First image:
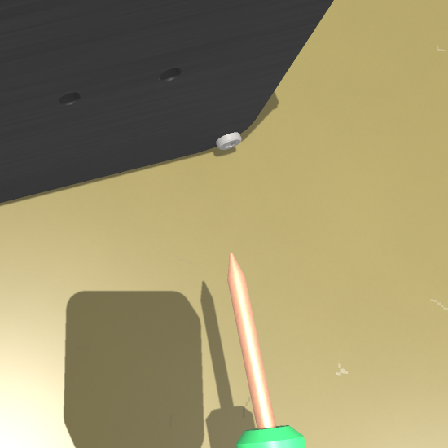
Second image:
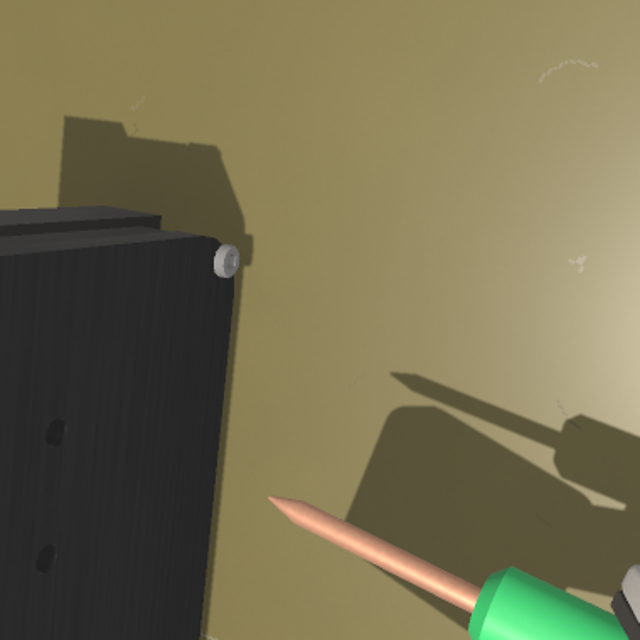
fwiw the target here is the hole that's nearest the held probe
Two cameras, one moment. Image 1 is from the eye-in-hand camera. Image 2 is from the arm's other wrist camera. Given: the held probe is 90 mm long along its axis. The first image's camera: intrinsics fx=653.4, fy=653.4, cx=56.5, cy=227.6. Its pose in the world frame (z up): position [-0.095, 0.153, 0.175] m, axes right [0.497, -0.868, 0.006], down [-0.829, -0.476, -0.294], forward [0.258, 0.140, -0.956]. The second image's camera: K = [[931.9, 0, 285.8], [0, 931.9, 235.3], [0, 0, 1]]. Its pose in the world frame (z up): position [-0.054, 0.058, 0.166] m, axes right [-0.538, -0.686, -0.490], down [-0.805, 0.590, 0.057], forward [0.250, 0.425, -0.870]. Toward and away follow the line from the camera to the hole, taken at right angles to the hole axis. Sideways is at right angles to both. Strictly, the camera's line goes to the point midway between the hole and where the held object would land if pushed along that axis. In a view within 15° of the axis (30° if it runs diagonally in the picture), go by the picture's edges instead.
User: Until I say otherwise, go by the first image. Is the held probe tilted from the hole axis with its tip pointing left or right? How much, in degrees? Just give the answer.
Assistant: right, 8 degrees
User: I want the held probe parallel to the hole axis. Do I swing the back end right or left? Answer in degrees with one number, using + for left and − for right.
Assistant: -8
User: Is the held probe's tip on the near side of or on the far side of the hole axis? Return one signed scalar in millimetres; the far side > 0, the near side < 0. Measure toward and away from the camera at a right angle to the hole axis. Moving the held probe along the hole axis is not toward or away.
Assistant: 2
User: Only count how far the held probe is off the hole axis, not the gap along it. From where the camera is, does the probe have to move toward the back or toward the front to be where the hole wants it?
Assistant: front
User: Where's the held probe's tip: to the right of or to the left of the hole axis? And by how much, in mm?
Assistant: left, 1 mm
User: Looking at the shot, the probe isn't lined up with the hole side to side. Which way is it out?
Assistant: Left
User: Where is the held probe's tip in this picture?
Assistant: [231, 253]
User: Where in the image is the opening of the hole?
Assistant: [170, 74]
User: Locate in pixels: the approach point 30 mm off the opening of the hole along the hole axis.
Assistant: [218, 206]
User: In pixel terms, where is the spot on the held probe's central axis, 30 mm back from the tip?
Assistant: [263, 412]
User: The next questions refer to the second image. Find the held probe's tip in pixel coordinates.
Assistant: [269, 497]
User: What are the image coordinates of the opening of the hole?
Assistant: [56, 432]
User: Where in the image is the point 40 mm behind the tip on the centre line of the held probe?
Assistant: [534, 630]
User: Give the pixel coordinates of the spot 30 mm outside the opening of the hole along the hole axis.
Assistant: [208, 483]
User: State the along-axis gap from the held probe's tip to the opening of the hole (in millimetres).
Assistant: 39 mm
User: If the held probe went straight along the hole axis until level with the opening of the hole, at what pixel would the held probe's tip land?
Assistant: [66, 429]
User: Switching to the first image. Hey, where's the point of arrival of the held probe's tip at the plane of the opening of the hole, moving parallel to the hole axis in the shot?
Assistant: [168, 80]
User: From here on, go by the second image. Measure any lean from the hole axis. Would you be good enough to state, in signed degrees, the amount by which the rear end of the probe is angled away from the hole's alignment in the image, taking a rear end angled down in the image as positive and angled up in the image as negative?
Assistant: +7°
